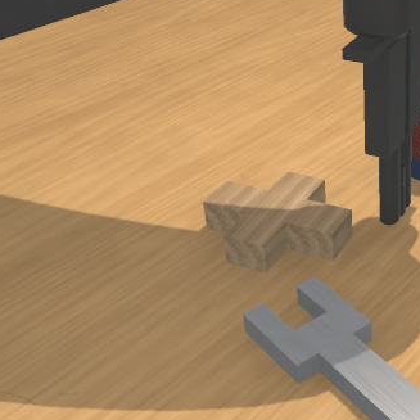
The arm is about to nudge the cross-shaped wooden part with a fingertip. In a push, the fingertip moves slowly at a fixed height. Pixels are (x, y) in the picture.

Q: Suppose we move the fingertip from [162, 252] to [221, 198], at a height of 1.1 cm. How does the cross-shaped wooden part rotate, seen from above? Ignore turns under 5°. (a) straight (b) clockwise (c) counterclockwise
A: b
